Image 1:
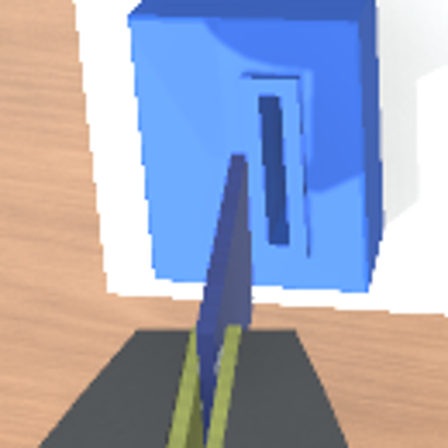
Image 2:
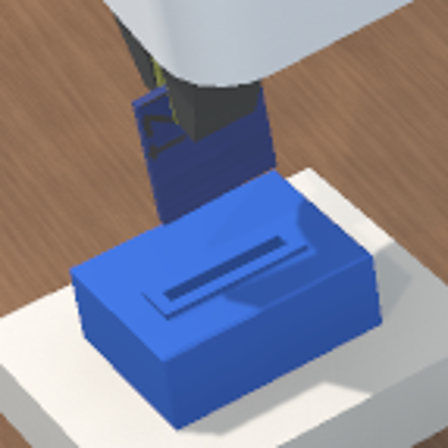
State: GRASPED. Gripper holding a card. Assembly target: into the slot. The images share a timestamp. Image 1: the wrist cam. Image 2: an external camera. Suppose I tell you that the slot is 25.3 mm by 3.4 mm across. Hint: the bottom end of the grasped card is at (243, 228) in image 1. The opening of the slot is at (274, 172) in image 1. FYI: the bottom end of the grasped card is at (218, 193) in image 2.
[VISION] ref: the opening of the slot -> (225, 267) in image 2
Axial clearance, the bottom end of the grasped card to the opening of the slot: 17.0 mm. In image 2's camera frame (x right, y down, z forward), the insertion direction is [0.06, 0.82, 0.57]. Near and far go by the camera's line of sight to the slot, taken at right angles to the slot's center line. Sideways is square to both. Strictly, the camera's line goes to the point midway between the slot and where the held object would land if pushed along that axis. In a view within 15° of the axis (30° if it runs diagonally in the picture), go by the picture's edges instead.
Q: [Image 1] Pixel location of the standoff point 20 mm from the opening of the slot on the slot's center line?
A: (240, 250)

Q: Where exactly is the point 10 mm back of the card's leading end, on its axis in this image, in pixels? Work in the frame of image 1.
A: (234, 278)

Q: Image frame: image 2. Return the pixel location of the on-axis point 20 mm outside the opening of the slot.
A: (210, 184)

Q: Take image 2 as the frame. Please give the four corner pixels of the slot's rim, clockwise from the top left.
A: (162, 292), (278, 234), (287, 243), (171, 301)

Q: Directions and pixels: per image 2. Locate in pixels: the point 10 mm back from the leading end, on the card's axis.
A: (211, 157)

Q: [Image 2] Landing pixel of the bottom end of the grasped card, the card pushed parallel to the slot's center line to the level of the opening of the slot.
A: (231, 263)

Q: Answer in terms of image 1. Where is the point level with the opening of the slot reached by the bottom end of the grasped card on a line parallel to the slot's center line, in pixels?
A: (271, 163)

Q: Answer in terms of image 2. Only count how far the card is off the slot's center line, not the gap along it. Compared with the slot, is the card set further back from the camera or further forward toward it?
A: Further back

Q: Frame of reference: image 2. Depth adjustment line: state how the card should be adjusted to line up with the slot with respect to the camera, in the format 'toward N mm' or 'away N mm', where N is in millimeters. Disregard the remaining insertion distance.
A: toward 0.9 mm

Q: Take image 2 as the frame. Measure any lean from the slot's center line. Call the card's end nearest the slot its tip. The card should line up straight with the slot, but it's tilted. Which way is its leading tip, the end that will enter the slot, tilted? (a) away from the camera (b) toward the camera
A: a

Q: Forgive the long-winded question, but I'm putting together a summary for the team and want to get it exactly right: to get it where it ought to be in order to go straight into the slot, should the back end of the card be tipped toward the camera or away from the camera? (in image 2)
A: Away

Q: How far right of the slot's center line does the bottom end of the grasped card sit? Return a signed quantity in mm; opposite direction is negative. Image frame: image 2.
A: 1.1

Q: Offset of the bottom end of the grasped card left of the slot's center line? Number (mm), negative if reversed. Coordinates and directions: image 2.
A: -1.1

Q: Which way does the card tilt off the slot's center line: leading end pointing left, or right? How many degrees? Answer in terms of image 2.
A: 1° right

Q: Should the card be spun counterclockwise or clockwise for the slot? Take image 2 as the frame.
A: Counterclockwise

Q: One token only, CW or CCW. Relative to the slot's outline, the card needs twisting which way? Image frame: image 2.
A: CCW
